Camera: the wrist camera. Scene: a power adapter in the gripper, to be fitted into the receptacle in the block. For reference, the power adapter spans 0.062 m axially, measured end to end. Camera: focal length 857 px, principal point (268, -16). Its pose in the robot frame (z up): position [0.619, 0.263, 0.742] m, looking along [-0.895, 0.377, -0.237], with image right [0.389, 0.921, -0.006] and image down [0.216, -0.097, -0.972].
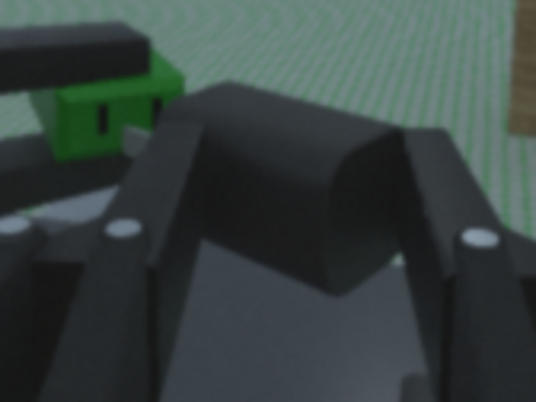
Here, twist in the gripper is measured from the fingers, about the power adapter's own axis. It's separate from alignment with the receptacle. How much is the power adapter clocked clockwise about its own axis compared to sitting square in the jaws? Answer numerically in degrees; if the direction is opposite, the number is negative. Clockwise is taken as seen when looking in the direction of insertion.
-1
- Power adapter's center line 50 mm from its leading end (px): (318, 191)
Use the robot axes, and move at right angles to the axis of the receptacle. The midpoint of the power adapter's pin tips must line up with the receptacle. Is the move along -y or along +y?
-y
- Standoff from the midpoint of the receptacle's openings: 3.2 mm
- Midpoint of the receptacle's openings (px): (130, 116)
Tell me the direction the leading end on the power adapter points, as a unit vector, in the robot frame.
[-0.90, -0.44, -0.03]
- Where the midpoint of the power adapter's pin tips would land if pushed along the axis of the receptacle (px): (142, 126)
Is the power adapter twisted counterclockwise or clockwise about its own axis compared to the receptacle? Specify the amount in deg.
Counterclockwise, 1°
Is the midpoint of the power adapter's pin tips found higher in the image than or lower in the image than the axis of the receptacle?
Lower
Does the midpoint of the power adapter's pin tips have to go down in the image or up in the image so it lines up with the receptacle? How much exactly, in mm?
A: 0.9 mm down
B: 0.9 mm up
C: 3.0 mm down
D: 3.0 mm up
D
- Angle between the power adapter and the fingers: 52°
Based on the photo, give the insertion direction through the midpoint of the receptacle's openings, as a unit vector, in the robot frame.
[-1.00, 0.00, -0.05]
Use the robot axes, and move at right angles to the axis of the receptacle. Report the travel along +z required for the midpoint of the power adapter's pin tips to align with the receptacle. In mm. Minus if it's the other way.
3.1
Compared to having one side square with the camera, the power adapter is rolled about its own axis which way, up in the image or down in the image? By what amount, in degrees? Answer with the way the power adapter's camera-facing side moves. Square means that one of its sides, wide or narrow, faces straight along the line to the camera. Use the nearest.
Down, 30°
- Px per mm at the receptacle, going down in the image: 4.1
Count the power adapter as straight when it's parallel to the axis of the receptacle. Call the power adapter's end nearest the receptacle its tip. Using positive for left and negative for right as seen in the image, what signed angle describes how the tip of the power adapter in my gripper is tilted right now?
26°
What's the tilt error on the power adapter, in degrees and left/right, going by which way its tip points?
26° left
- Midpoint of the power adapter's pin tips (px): (146, 131)
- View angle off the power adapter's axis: 45°
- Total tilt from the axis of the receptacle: 26°
